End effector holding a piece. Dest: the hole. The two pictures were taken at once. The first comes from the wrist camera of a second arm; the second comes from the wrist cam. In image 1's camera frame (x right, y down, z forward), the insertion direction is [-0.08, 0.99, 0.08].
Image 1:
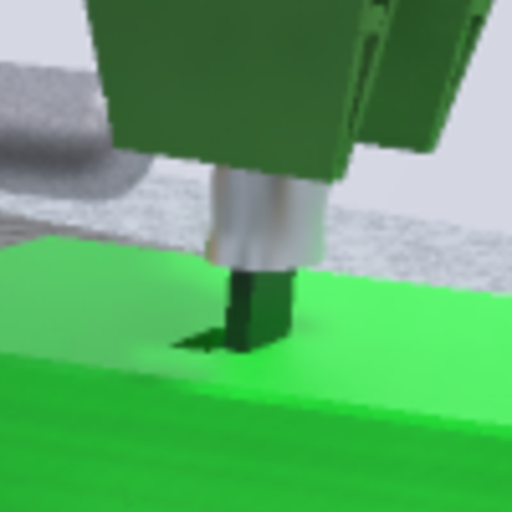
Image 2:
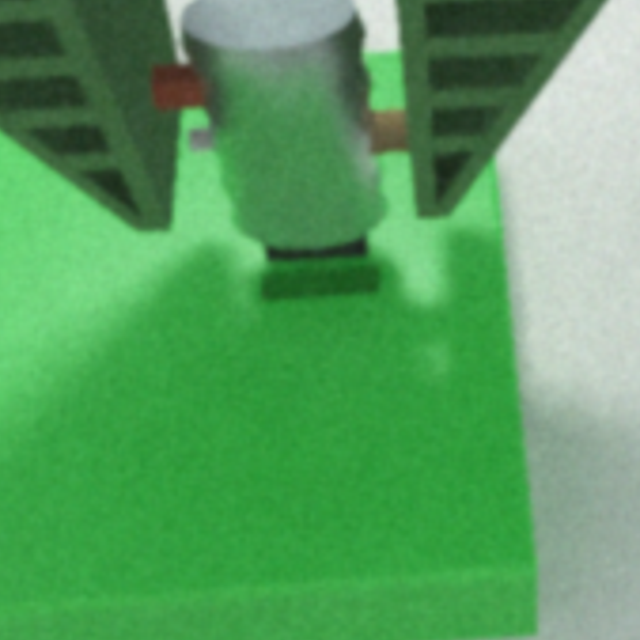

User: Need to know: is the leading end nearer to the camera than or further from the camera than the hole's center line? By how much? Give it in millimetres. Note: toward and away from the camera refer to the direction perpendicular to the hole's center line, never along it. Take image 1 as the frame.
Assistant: 0.8 mm nearer
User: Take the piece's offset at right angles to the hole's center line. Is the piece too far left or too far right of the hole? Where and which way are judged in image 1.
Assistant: right
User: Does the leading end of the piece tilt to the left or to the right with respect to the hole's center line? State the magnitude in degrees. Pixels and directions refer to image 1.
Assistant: 0 degrees
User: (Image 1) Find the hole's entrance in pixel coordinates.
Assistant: (212, 339)
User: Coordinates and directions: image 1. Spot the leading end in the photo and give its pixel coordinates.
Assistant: (257, 343)
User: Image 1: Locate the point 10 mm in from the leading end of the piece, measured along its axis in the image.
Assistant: (270, 194)
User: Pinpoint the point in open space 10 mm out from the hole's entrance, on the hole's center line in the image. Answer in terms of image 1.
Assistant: (225, 190)
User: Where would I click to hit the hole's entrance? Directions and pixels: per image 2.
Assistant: (320, 282)
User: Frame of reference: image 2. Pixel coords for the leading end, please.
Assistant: (318, 251)
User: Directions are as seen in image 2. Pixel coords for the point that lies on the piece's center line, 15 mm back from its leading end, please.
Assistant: (295, 139)
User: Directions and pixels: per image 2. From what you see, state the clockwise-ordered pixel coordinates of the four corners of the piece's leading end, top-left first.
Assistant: (269, 246), (367, 241), (367, 256), (269, 262)
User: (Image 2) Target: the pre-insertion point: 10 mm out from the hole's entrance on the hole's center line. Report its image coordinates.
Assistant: (305, 211)
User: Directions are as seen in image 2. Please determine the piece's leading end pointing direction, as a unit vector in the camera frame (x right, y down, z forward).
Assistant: [0.03, 0.55, 0.83]
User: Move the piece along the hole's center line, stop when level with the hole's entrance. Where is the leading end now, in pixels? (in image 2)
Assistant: (318, 252)
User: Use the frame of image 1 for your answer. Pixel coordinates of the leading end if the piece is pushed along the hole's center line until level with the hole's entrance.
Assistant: (256, 345)
